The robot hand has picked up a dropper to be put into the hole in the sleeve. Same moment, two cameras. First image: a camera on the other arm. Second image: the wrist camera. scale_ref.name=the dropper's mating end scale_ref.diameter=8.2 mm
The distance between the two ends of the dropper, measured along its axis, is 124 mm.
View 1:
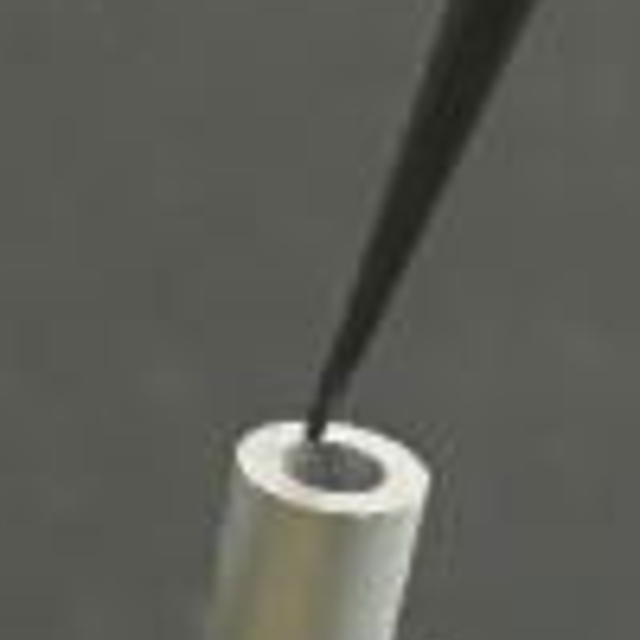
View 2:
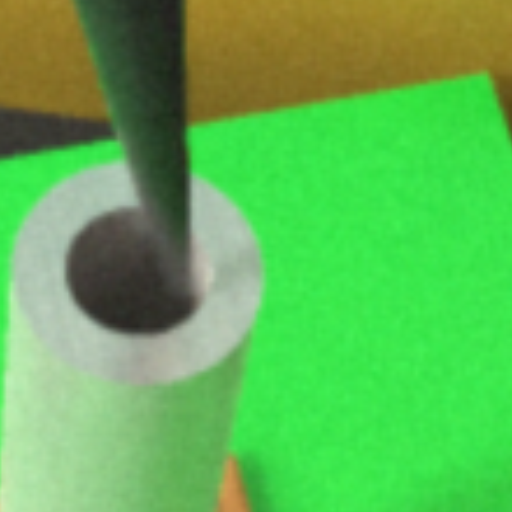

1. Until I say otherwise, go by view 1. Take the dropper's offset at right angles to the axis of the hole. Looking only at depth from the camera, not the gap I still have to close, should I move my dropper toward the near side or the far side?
Toward the near side.
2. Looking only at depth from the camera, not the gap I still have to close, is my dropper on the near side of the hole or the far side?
It's on the far side.
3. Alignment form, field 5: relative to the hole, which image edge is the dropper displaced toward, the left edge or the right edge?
Left edge
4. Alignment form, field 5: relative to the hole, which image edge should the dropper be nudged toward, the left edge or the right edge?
Right edge
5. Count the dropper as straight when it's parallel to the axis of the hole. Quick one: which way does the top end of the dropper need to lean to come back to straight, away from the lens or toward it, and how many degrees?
Away from the lens, 2°
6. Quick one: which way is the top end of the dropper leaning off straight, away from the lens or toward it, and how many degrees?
Toward the lens, 2°
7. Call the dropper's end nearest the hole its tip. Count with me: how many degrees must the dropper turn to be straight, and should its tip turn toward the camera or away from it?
2 degrees, toward the camera.
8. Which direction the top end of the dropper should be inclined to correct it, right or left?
It should be inclined to the left.
